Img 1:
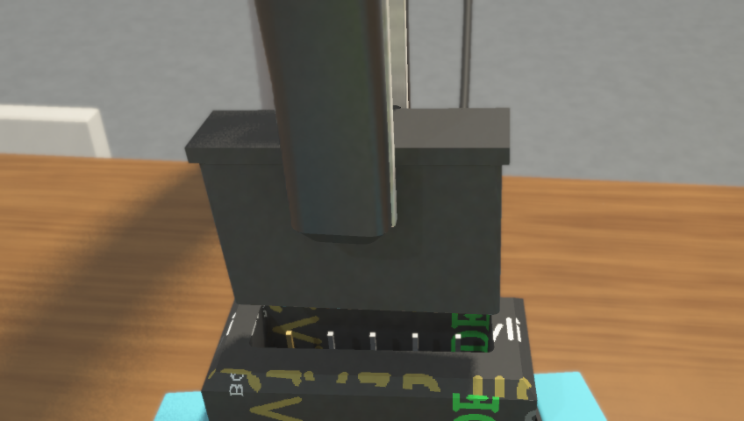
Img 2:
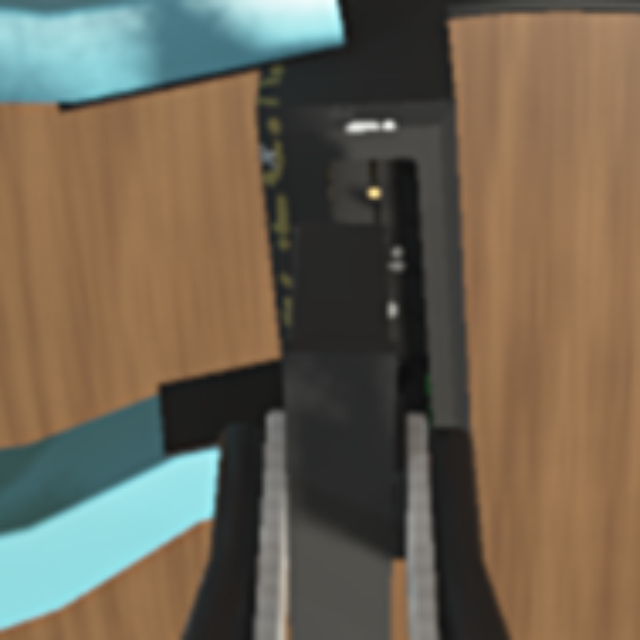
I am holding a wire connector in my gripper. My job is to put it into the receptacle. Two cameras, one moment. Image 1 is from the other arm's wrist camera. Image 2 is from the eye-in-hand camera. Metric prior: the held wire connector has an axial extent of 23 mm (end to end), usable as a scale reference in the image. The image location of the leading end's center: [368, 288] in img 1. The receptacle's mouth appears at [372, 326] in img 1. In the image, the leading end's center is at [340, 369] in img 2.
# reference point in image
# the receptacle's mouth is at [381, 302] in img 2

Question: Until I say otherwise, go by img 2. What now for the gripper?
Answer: Tilt the wire connector's tail end 2.3° further from the camera, pivoting on its leading end. Turn it 4.4° anticlockwise, as seen from its tail end. Shift the wire connector 4.0 mm to the right and 0.6 mm nearer to the camera. Then slide it straight in.
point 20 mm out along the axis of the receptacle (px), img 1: [363, 208]
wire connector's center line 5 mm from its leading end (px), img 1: [364, 257]
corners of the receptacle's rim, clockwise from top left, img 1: [261, 303], [491, 307], [494, 352], [247, 347]
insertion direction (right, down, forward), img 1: [0.04, 0.82, 0.56]
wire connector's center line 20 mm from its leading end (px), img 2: [339, 498]
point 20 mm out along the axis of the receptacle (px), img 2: [383, 426]
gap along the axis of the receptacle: 10.5 mm
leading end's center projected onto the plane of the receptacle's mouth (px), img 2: [341, 307]
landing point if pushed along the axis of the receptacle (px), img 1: [372, 347]
